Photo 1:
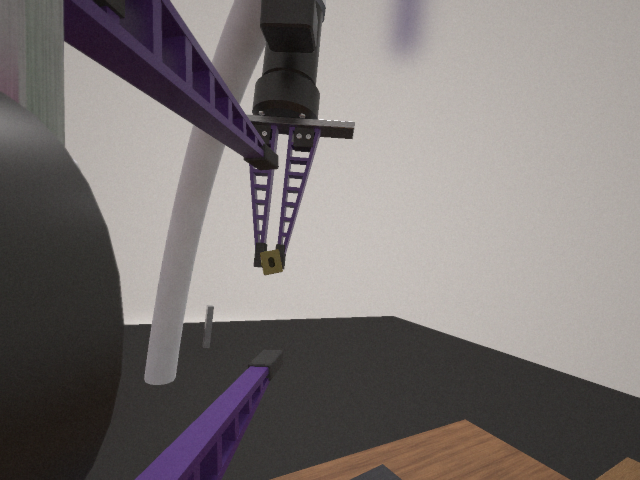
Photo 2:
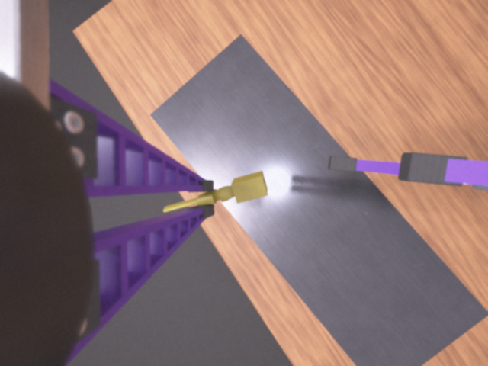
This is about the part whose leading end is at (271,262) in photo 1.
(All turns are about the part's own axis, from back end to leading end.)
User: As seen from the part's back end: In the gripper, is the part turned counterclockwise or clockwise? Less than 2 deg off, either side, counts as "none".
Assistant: clockwise
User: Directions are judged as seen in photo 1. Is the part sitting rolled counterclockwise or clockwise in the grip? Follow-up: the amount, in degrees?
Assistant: counterclockwise, 16.6 deg
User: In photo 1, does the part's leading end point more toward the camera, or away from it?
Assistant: toward
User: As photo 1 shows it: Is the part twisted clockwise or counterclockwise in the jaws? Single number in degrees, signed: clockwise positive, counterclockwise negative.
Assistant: -16.6
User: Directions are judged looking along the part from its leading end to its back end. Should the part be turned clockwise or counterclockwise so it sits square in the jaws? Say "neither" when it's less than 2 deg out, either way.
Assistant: clockwise
